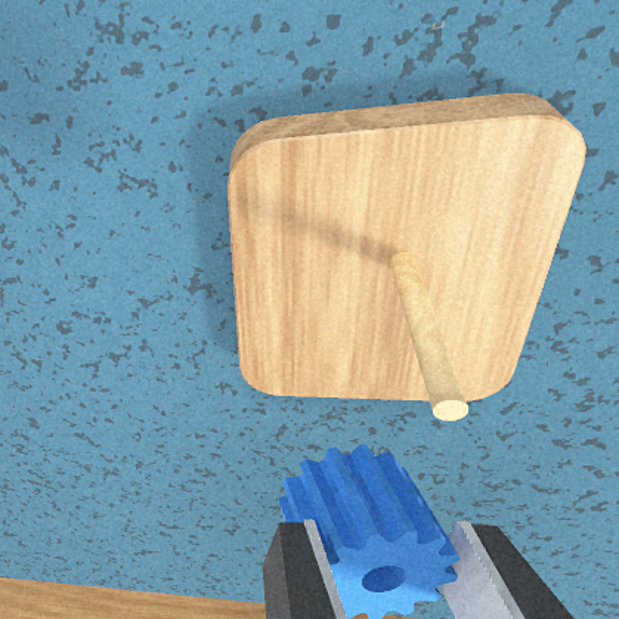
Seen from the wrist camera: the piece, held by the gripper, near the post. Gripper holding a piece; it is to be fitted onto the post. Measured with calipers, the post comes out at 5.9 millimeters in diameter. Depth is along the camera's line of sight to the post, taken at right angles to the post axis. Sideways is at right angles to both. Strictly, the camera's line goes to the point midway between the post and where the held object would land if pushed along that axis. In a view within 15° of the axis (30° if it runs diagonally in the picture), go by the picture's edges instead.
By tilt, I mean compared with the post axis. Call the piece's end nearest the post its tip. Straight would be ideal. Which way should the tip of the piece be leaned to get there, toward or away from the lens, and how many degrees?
Toward the lens, 3°
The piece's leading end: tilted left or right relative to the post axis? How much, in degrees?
left, 16 degrees
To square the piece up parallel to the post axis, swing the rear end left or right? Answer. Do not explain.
left
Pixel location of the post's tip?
(450, 410)
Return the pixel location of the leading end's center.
(341, 490)
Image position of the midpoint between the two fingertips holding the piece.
(372, 540)
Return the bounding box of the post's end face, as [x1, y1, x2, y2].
[432, 400, 468, 420]
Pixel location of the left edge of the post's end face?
(432, 412)
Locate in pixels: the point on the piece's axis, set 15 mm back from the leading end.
(380, 571)
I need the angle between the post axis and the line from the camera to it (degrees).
50 degrees
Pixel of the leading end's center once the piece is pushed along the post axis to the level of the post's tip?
(331, 399)
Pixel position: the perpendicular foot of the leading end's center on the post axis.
(482, 508)
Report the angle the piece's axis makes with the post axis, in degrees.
16 degrees
